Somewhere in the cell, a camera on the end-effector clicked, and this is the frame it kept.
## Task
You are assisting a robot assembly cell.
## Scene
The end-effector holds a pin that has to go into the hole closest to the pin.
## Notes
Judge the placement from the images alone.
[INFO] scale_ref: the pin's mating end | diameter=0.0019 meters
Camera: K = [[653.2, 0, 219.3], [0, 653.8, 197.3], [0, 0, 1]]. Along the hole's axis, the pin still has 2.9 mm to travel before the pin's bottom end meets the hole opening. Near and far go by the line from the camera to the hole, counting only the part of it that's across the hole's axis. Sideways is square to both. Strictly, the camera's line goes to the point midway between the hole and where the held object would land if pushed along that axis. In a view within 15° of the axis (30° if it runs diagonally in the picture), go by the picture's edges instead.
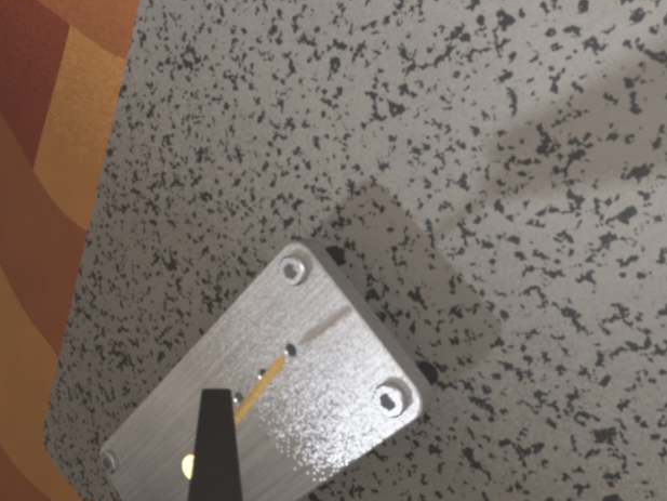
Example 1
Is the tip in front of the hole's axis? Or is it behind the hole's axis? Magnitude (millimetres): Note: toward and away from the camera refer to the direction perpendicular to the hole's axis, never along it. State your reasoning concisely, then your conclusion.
Tip at (285, 356), hole at (290, 350)
Gap along the axis ≈ 2.9 mm
Pushed straight in, it lands at (292, 352)
Its miss has a component of 1.4 px toward the viewer
Scale that way ≈ 3.51 px/mm
Offset = 1.4 / 3.51 = 0.4 mm
So: in front, 0.4 mm
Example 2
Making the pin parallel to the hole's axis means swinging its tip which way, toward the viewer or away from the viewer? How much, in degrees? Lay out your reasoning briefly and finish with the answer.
Tip at (285, 356)
20 mm back along its center line: (252, 396)
If it were straight, that would be at (222, 386)
The difference has a component of 18.8 px toward the viewer
At about 3.71 px/mm, that's 18.8 / 3.71 = 5.1 mm
Its tail end leans asin(5.1 / 20) = 15° that way, so its tip points away from the viewer
So: toward, 15°
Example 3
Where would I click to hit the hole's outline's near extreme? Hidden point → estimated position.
(294, 348)
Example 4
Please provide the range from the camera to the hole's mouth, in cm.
14.6 cm
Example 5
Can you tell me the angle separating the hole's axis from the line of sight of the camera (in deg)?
41°
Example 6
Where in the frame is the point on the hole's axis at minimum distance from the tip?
(282, 354)
